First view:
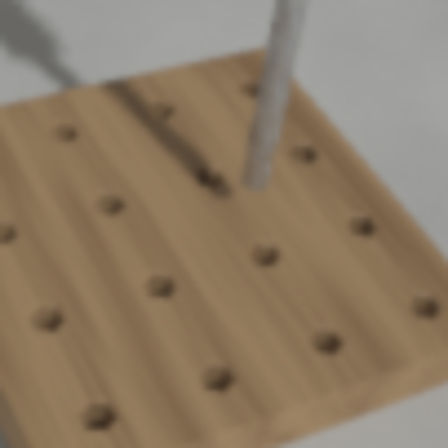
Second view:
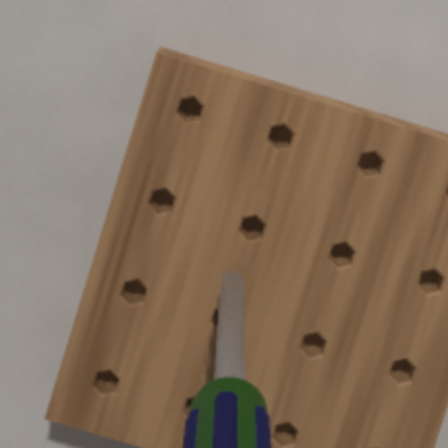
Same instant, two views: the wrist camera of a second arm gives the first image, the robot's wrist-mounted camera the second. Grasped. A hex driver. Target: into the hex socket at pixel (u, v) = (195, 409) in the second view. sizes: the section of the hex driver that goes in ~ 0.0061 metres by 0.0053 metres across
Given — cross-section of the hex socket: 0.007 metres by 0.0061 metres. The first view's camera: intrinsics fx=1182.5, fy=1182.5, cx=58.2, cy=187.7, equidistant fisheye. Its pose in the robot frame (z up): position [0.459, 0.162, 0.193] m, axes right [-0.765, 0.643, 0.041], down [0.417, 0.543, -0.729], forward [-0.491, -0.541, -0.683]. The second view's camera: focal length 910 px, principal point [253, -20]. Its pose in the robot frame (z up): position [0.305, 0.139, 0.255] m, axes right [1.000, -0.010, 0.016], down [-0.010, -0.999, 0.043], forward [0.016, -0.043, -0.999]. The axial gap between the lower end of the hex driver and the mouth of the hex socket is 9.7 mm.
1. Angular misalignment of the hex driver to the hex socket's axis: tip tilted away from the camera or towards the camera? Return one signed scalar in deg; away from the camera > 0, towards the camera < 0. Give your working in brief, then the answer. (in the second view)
Tip at [232, 280]
50 mm back along its center line: [230, 370]
If it were straight, that would be at [230, 372]
The difference has a component of 2.4 px towards the camera
At about 4.83 px/mm, that's 2.4 / 4.83 = 0.5 mm
Its tail end leans asin(0.5 / 50) = 1° that way, so its tip points away from the camera
So: 1
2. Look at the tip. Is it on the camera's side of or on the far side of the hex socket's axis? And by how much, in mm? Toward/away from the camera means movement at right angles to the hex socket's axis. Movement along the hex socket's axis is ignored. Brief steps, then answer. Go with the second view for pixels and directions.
The second view: tip at [232, 280], hex socket at [195, 409]
The first view: tip at [253, 183], hex socket at [160, 108]
Let g be the gap along the axis, d the offset away from the second view's camera, and s the offset to the right in the second view
s ≈ 7.5 mm
In the second view it looks -30.6 mm out along the axis: 0.47 g + 0.88 d - 0.03 s = -30.6
In the first view it looks -13.5 mm out along the axis: 0.78 g + 0.45 d - 0.44 s = -13.5
Solving: g = 9.9 mm, d = -39.8 mm
So: Camera's side, 39.8 mm
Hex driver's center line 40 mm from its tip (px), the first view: [285, 33]
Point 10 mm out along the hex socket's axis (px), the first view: [164, 76]
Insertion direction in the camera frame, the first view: [-0.04, 0.73, 0.68]
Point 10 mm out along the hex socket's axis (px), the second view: [194, 429]
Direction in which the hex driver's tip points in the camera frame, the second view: [-0.01, -0.03, 1.00]
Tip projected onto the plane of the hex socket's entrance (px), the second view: [232, 267]
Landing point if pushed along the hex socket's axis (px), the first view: [246, 215]
